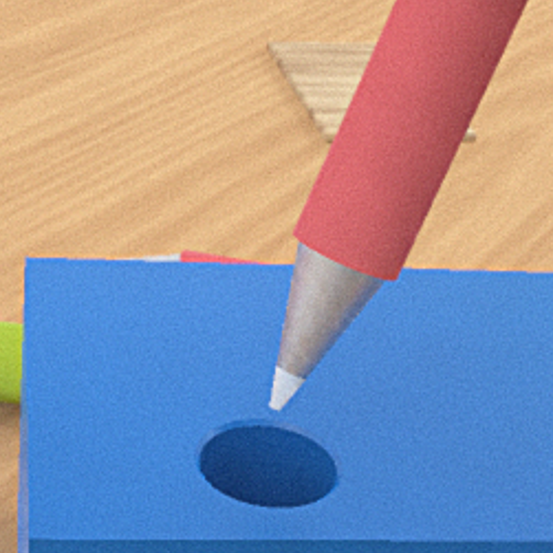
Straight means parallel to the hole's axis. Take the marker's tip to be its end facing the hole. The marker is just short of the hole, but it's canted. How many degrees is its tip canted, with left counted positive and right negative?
+16°
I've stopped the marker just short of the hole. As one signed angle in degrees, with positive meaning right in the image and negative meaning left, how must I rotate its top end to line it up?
-16°
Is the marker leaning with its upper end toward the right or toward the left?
Its upper end is leaning toward the right.
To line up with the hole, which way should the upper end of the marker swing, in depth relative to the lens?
Toward the lens
